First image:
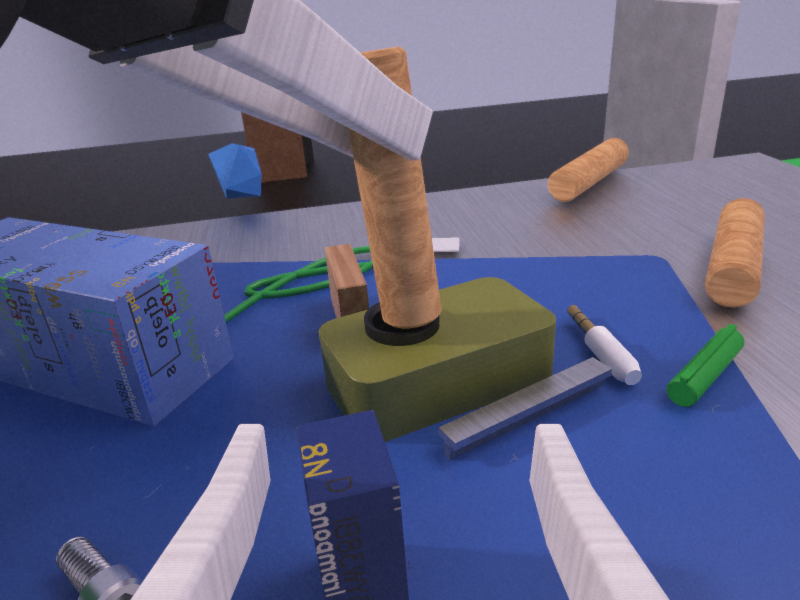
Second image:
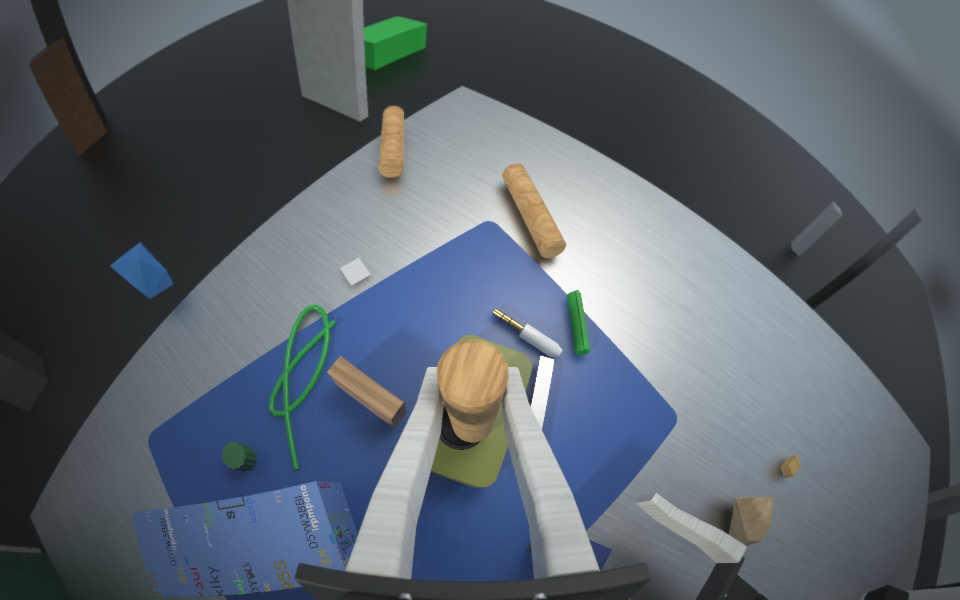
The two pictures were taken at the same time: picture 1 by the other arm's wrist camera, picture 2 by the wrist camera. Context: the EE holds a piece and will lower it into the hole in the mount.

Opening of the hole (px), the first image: (401, 315)
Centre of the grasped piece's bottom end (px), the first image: (412, 316)
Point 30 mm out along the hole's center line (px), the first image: (397, 256)
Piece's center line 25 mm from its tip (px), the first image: (404, 265)
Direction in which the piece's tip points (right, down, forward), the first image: [0.15, 0.91, 0.39]
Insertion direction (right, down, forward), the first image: [0.06, 0.88, 0.47]
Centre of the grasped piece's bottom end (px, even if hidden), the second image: (472, 422)
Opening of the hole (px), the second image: (461, 423)
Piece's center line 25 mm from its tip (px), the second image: (472, 415)
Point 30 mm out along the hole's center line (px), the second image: (466, 414)
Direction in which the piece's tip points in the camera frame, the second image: [0.00, 0.49, 0.87]
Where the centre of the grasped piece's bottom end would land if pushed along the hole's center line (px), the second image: (472, 423)
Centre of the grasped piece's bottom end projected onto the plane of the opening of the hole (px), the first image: (412, 319)
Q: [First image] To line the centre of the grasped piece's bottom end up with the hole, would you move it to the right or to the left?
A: Left
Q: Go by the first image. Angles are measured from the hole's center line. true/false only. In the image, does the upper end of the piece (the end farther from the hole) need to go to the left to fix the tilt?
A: false
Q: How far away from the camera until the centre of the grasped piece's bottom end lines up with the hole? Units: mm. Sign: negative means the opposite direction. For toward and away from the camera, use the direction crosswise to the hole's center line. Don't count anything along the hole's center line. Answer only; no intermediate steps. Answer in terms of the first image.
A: 5.0
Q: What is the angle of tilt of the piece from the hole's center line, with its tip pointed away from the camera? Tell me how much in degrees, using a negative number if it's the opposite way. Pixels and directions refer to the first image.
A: -5
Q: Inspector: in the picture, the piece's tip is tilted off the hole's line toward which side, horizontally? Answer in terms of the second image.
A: Right
